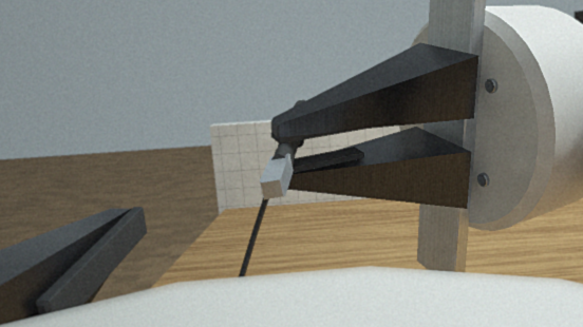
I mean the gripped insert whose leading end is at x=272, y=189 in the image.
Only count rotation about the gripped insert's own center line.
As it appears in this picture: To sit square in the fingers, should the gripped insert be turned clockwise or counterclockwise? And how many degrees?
clockwise, 9.7°
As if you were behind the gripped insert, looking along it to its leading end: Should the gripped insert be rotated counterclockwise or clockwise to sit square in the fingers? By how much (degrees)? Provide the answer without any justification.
counterclockwise, 9.7°
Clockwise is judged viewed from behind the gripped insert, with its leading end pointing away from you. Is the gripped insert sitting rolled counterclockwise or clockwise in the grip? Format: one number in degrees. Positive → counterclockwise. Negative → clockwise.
-9.7
